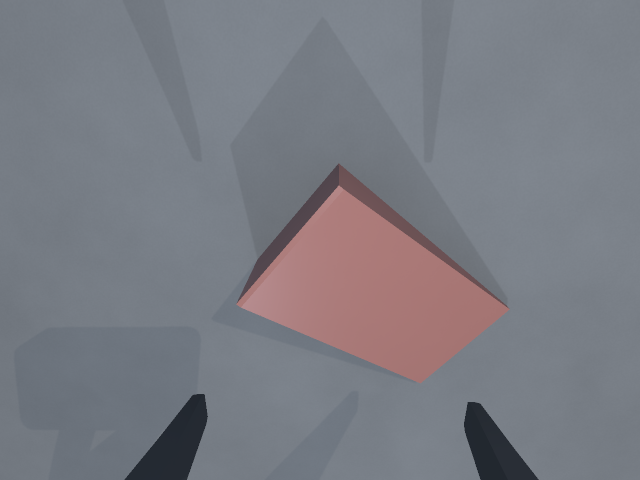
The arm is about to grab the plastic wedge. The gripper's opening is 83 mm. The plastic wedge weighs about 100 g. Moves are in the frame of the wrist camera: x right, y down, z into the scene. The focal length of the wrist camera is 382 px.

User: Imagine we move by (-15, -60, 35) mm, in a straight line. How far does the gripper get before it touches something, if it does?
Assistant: About 47 mm

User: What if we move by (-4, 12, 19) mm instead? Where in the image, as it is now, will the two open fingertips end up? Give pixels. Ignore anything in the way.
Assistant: (211, 415) and (434, 422)

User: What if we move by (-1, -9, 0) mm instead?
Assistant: (201, 377) and (461, 385)

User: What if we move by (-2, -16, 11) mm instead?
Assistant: (211, 347) and (449, 353)
